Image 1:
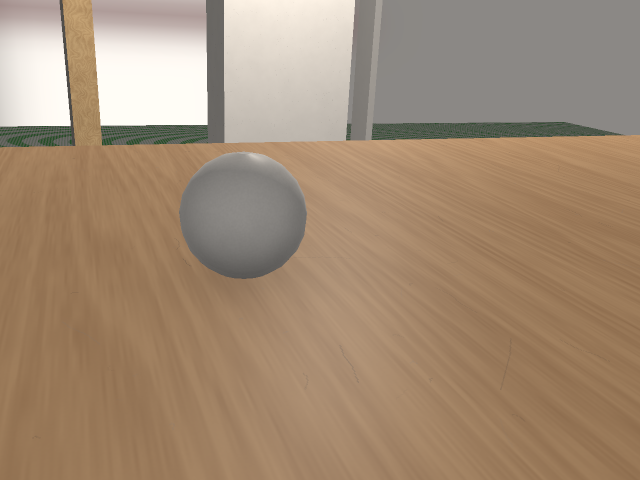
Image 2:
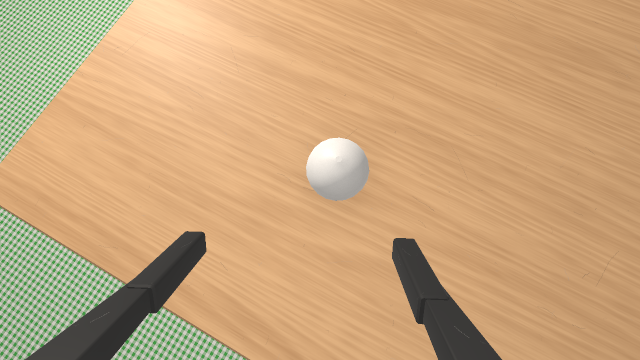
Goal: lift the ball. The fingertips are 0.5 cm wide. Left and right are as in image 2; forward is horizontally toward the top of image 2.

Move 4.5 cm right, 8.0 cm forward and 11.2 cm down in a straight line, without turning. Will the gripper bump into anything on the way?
Yes.
